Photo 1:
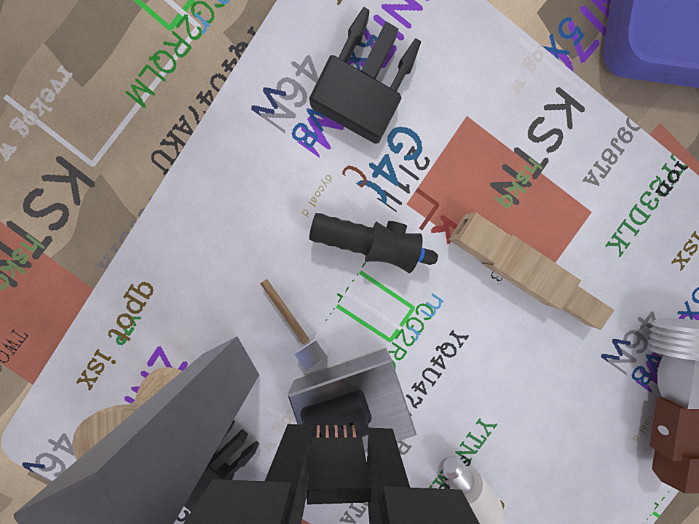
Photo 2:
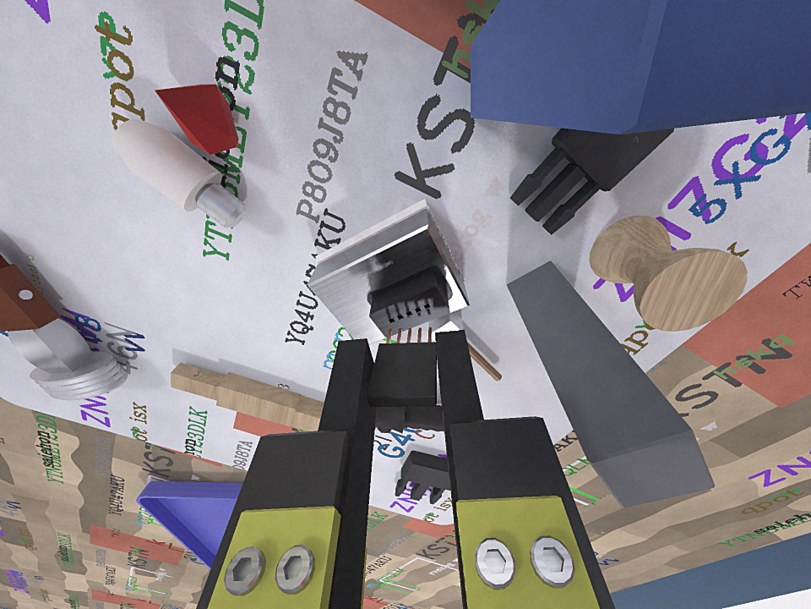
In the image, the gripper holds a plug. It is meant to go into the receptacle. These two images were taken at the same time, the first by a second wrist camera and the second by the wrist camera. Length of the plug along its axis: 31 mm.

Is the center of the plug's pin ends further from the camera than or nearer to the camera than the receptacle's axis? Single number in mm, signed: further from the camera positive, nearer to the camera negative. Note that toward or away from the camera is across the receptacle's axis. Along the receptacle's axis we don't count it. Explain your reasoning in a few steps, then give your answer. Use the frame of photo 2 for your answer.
Photo 2: tip at [410, 329], receptacle at [409, 313]
Photo 1: tip at [335, 426], receptacle at [335, 430]
Let g be the gap along the axis, d the offset away from photo 2's camera, and s the offset to the right in photo 2
s ≈ 0.4 mm
In photo 2 it looks 5.3 mm out along the axis: 0.62 g + 0.78 d = 5.3
In photo 1 it looks -1.4 mm out along the axis: 0.54 g - 0.83 d - 0.1 s = -1.4
Solving: g = 3.6 mm, d = 4.0 mm
Answer: 4.0
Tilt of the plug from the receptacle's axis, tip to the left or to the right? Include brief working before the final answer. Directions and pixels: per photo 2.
Tip at [410, 329]
30 mm back along its center line: [401, 400]
If it were straight, that would be at [409, 402]
The difference has a component of 8.0 px to the left
At about 3.7 px/mm, that's 8.0 / 3.7 = 2.2 mm
Its tail end leans asin(2.2 / 30) = 4° that way, so its tip points to the right
Answer: right
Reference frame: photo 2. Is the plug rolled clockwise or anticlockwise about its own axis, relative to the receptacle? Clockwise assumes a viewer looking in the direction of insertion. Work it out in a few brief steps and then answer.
Across its tip, its midline runs from [389, 329] to [431, 328]
Matched to the receptacle, that would run from [391, 335] to [429, 322]
So it's rolled about 21° clockwise
Answer: clockwise
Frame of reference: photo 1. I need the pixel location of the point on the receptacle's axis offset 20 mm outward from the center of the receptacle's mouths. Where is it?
[333, 468]
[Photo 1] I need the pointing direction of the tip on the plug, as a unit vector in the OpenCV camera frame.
[-0.09, -0.04, 1.00]
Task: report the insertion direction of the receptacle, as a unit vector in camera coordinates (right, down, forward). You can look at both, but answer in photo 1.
[-0.02, 0.00, 1.00]
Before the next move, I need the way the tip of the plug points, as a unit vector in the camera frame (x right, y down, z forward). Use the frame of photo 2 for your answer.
[0.09, -0.58, 0.81]
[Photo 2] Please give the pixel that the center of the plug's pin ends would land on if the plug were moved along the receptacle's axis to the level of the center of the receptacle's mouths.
[410, 322]
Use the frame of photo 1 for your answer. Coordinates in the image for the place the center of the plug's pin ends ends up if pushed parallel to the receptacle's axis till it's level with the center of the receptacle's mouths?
[336, 421]
